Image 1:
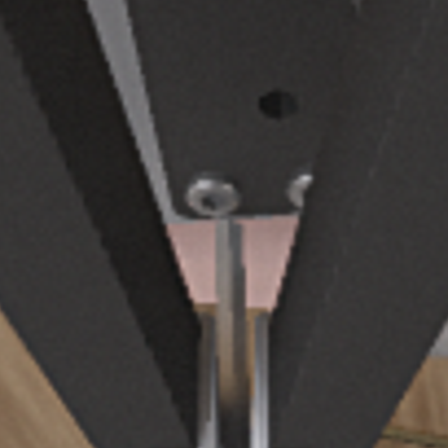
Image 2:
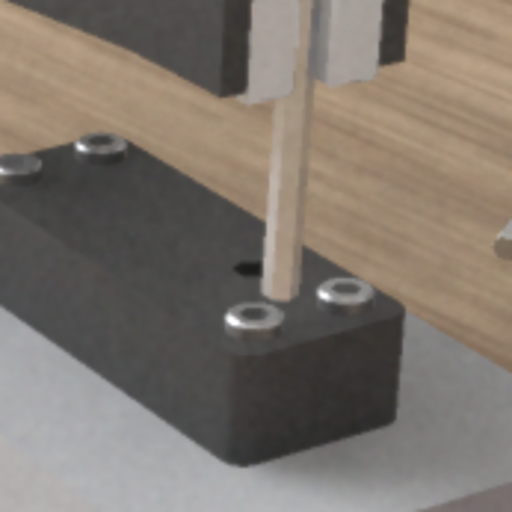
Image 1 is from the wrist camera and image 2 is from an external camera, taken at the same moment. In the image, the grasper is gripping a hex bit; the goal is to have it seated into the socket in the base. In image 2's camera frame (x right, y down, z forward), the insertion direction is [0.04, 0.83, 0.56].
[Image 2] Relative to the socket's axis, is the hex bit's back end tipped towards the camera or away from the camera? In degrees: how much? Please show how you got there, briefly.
If it were straight, the hex bit would be seen about 65° from end-on
It's seen about 68° from end-on
Its back end leans 68 - 65 = 3° away from the camera, so its tip points towards the camera
Answer: 3 degrees away

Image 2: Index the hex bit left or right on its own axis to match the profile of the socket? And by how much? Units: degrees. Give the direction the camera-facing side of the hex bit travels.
Hard to tell from this view: somewhere between 8 degrees left and 27 degrees right. A closer look or another angle would help.

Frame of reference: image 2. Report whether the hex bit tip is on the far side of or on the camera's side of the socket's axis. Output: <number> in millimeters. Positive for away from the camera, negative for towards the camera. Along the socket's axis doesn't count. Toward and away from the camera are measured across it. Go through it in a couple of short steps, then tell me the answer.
Image 2: tip at x=280, y=295, socket at x=253, y=269
Image 1: tip at x=228, y=228, socket at x=278, y=105
Let g be the gap along the axis, d the offset away from image 2's camera, and s the offset to the right in image 2
s ≈ 3.1 mm
In image 2 it looks -2.8 mm out along the axis: 0.91 g + 0.41 d = -2.8
In image 1 it looks 13.9 mm out along the axis: 0.73 g - 0.58 d + 0.36 s = 13.9
Solving: g = 4.4 mm, d = -16.5 mm
Answer: -16.5

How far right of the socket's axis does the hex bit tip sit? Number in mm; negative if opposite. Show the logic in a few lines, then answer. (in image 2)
Tip at x=280, y=295, socket at x=253, y=269
Gap along the axis ≈ 4.4 mm
Pushed straight in, it lands at x=277, y=332
Its miss has a component of 28.4 px right
Scale that way ≈ 9.02 px/mm
Offset = 28.4 / 9.02 = 3.1 mm
Answer: 3.1
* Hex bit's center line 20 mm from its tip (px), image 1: x=233, y=366
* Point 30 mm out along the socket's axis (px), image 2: x=267, y=15
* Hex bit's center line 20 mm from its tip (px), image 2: x=293, y=118
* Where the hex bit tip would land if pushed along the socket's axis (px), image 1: x=229, y=199

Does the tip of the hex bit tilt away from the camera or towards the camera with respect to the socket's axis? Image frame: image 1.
Away
